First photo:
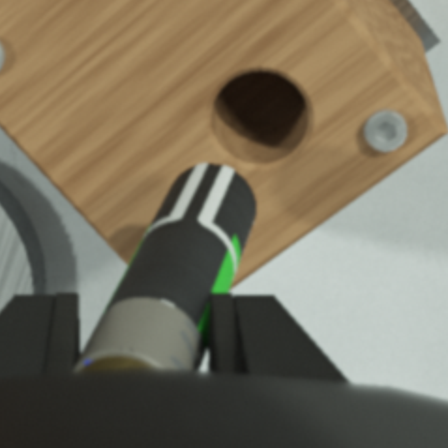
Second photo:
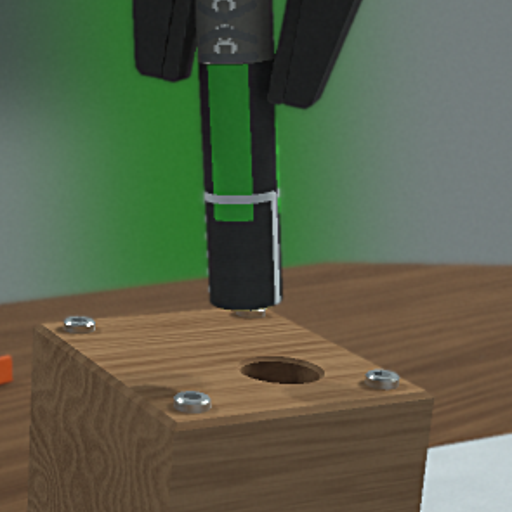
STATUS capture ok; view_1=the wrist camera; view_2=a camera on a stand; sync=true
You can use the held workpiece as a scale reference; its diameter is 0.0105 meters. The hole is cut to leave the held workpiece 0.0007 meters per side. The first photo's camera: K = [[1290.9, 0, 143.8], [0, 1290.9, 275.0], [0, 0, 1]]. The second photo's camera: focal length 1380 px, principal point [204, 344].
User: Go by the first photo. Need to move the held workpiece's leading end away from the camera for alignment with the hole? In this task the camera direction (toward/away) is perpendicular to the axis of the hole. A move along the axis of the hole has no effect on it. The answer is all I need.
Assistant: no
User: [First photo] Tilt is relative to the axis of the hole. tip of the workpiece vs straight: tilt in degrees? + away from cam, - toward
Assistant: -2°
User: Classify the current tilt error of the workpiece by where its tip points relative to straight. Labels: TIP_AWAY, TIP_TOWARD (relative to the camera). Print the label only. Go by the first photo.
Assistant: TIP_TOWARD
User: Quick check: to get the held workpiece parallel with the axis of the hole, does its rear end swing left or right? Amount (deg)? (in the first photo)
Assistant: right, 6°
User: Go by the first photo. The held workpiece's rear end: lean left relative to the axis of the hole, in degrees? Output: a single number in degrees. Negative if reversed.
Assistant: 6
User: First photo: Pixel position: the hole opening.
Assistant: [259, 119]
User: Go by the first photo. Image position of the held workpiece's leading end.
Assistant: [212, 204]
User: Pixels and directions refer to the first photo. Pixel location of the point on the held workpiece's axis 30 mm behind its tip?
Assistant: [157, 327]
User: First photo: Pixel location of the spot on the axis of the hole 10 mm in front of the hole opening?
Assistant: [256, 147]
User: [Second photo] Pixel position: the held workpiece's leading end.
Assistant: [246, 302]
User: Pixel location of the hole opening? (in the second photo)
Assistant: [280, 369]
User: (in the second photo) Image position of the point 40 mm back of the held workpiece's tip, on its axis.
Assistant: [234, 14]
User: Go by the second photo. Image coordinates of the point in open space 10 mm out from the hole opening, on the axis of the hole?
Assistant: [286, 304]
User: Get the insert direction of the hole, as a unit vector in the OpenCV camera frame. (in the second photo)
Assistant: [-0.07, 0.95, 0.29]
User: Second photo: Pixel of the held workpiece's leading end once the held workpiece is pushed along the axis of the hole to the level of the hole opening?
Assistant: [240, 378]
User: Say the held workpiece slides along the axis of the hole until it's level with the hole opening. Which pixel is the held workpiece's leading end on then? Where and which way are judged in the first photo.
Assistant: [218, 169]
